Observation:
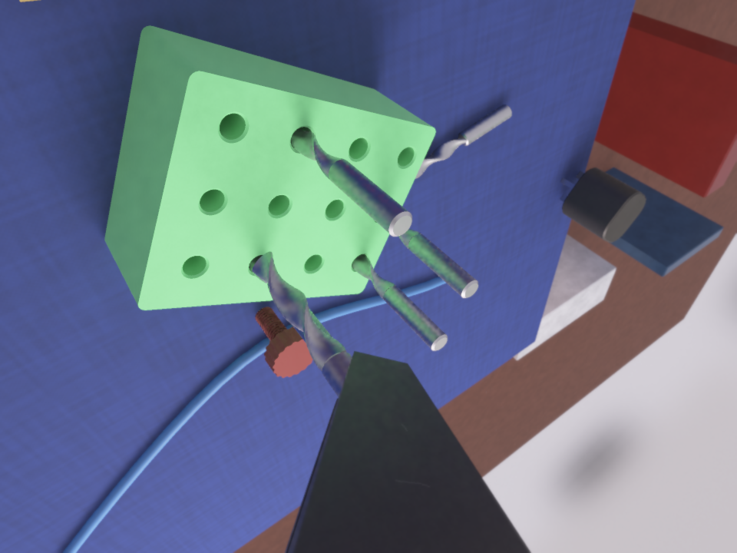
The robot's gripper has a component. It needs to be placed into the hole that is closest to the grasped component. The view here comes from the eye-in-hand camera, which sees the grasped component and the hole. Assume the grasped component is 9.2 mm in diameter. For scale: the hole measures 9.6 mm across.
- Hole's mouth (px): (213, 202)
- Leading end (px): (262, 262)
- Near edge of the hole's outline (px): (206, 193)
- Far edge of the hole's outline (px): (219, 210)
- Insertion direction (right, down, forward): [-0.57, -0.58, 0.58]
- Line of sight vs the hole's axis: 38°
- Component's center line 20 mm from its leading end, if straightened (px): (292, 299)
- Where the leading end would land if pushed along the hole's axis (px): (213, 200)
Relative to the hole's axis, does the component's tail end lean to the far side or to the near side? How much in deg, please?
1° to the far side
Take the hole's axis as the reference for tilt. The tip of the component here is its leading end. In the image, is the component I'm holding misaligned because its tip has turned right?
Yes
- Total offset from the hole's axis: 0.7 mm
